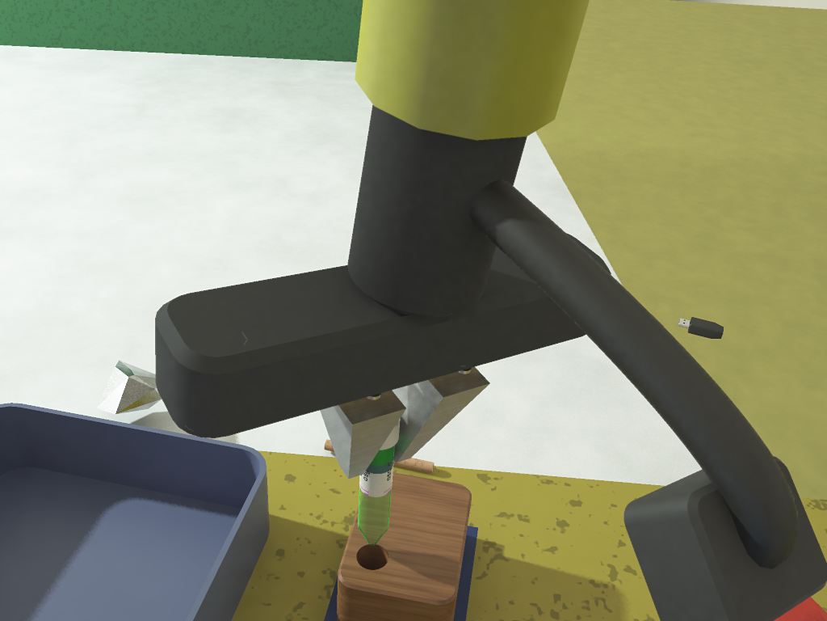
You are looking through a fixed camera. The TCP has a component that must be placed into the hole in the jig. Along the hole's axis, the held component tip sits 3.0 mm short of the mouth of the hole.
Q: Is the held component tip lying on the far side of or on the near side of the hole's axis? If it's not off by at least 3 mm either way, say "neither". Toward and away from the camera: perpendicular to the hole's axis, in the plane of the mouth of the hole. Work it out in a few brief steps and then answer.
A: Tip at (372, 542), hole at (372, 556)
Gap along the axis ≈ 3.0 mm
Pushed straight in, it lands at (372, 548)
Its miss has a component of 8.7 px to the far side
Scale that way ≈ 2.07 px/mm
Offset = 8.7 / 2.07 = 4.2 mm
So: Far side
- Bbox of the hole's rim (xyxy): [356, 544, 388, 569]
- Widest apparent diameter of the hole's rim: 32 px
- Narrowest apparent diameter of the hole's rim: 26 px
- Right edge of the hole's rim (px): (388, 557)
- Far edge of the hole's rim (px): (373, 543)
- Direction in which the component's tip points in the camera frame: [-0.07, 0.83, 0.55]
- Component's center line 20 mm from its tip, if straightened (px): (374, 506)
